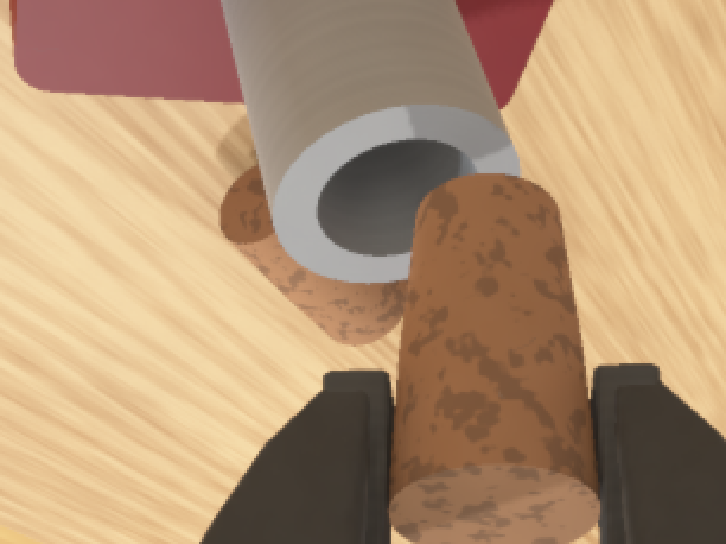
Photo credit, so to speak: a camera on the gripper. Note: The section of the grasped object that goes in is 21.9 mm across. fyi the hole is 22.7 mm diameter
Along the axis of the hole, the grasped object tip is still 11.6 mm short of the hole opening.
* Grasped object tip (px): (488, 221)
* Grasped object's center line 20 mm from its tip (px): (491, 352)
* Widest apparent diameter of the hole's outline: 166 px
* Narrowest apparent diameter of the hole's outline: 110 px
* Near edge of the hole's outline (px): (378, 145)
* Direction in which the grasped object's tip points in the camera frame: [-0.02, -0.82, 0.57]
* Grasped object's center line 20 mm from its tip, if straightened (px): (534, 344)
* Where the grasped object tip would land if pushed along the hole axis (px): (464, 157)
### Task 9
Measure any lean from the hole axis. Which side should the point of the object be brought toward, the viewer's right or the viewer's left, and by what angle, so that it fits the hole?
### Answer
The viewer's left, 15°
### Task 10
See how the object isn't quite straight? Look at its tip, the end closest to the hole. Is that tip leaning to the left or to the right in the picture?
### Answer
Right
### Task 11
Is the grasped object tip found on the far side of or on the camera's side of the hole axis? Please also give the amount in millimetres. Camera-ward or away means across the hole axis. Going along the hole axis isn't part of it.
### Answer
3.8 mm to the camera's side
